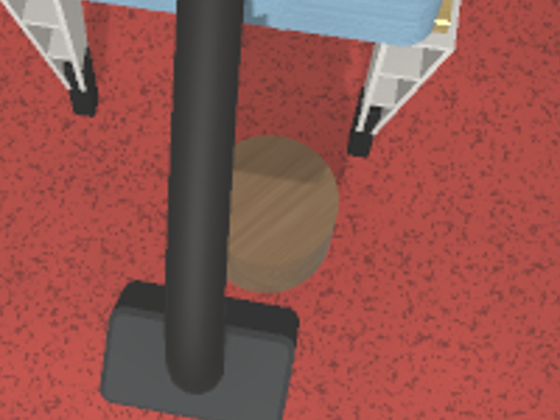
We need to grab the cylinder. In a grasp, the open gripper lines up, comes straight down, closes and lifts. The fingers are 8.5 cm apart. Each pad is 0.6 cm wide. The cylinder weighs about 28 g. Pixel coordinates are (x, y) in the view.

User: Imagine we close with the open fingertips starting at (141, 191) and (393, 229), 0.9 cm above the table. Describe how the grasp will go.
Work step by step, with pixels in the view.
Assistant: Way in: clear.
The fingers overlap it by 2.3 cm from their tips.
Width at the pads: 4.2 cm
Once gripped, the pads press on it about 5° from head-on.
Weight: about 28 g
Center of mass: (268, 216), 0.4 cm horizontally from the middle of where it's gripped
The pads can hold that.
Answer: It's held firmly, and lifts cleanly.
